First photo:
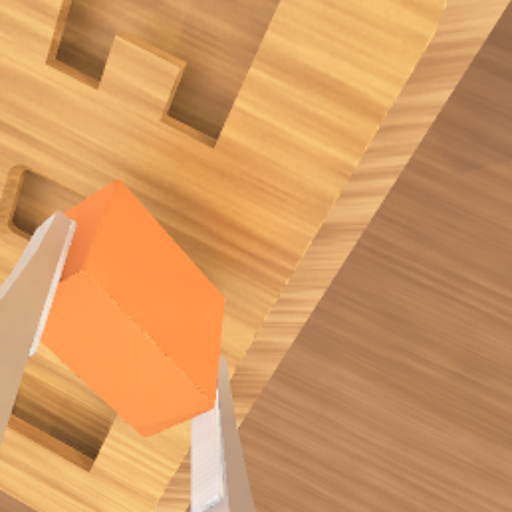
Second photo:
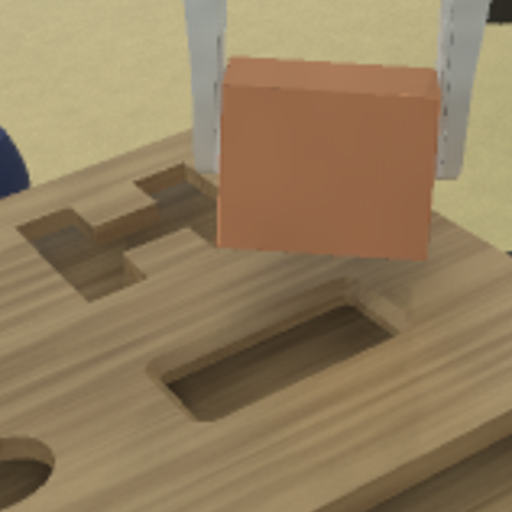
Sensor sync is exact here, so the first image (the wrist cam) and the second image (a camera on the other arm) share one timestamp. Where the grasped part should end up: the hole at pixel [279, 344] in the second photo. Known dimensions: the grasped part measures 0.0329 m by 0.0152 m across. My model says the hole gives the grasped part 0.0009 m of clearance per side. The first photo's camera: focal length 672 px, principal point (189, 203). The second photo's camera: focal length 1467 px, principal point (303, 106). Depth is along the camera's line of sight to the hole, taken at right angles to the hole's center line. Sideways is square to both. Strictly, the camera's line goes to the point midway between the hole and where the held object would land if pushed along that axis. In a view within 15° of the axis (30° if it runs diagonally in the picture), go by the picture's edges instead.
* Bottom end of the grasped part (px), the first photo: (143, 259)
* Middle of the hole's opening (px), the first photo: (80, 240)
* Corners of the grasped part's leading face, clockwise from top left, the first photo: (57, 217), (118, 177), (226, 300), (165, 331)
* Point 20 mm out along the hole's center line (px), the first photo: (32, 290)
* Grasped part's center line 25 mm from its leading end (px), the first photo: (118, 353)
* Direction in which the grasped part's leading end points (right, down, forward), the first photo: [0.10, -0.52, 0.85]
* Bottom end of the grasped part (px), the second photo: (322, 235)
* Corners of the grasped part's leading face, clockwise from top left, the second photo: (223, 210), (422, 223), (427, 261), (215, 247)
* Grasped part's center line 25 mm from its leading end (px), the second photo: (331, 87)
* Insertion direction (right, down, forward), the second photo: [0.14, 0.90, 0.41]
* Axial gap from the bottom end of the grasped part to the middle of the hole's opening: 9.0 mm
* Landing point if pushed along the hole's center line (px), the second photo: (329, 282)
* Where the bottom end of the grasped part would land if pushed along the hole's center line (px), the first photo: (160, 237)

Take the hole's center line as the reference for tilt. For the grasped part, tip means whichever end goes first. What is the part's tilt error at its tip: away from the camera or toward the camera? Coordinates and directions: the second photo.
The tip is off by 5° toward the camera.

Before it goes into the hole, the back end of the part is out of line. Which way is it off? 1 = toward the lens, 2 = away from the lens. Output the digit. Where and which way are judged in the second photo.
2

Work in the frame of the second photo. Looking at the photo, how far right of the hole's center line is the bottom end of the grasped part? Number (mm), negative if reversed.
+9.5

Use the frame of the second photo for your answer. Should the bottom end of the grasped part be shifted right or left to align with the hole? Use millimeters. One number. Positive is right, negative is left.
-9.5

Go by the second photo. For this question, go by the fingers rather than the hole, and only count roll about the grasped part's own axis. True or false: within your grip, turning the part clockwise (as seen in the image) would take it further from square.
True

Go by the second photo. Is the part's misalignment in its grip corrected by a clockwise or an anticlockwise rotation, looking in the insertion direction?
Anticlockwise

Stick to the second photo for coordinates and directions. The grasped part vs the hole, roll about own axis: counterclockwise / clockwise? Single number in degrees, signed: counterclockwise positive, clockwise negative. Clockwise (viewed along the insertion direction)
-32

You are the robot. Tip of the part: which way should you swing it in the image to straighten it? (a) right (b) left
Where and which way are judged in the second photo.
a

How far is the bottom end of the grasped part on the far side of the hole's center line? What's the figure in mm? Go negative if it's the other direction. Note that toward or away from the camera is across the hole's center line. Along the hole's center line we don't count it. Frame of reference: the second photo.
+15.6
